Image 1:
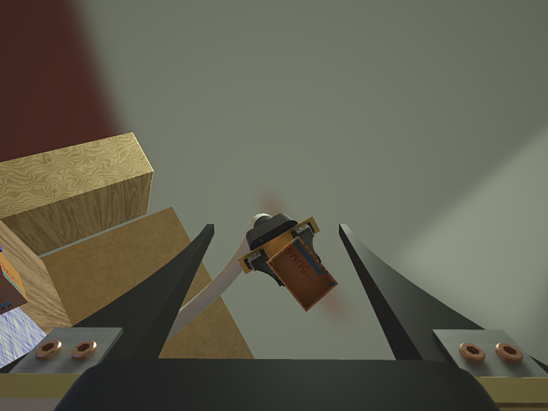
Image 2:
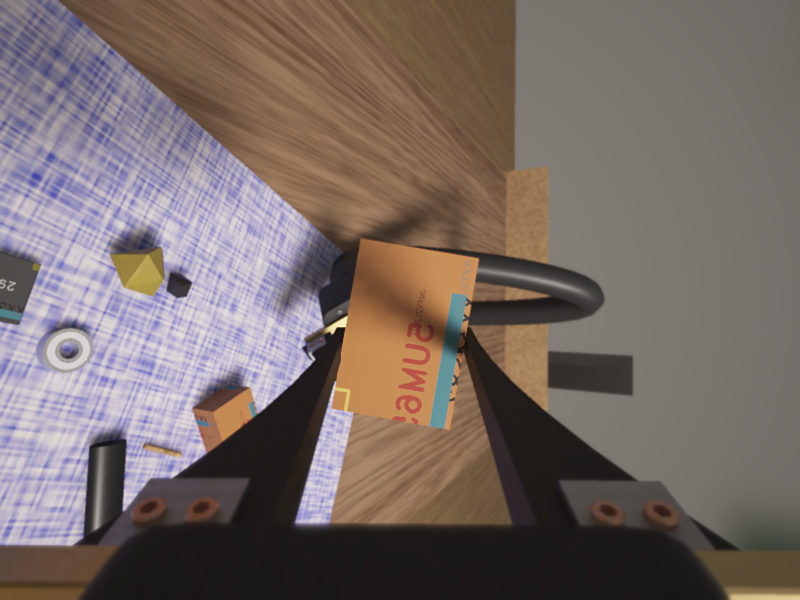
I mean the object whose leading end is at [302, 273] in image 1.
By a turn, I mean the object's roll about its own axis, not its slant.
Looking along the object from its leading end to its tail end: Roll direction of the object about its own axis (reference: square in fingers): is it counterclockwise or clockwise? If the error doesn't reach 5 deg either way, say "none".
counterclockwise
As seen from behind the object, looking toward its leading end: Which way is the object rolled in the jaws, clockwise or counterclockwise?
clockwise
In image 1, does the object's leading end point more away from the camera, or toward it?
toward
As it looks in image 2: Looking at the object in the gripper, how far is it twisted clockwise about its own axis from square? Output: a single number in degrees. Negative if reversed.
10
